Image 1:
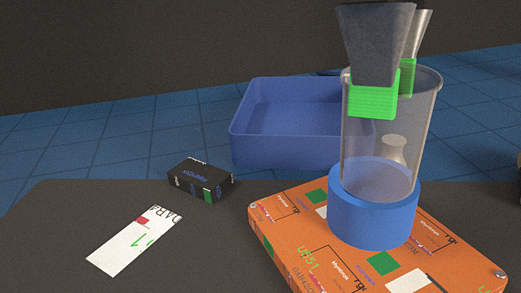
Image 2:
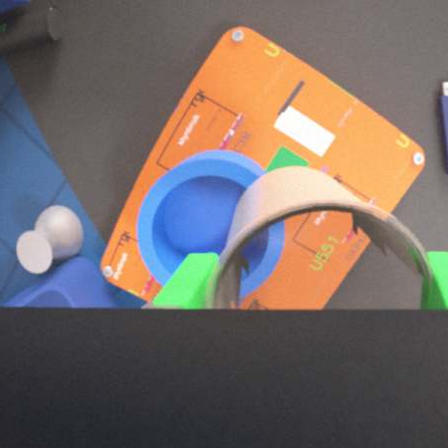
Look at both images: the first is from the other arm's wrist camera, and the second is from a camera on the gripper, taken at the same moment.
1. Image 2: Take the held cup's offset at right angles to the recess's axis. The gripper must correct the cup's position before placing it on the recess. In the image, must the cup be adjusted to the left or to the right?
To the left

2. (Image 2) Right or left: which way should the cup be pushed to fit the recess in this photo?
It should be pushed to the left.

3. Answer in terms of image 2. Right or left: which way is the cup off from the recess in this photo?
It's off to the right.

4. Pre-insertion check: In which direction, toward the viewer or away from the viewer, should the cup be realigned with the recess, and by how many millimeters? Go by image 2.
Away from the viewer, 11.0 mm

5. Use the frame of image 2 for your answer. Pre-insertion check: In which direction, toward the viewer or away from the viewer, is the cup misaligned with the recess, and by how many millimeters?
Toward the viewer, 11.0 mm
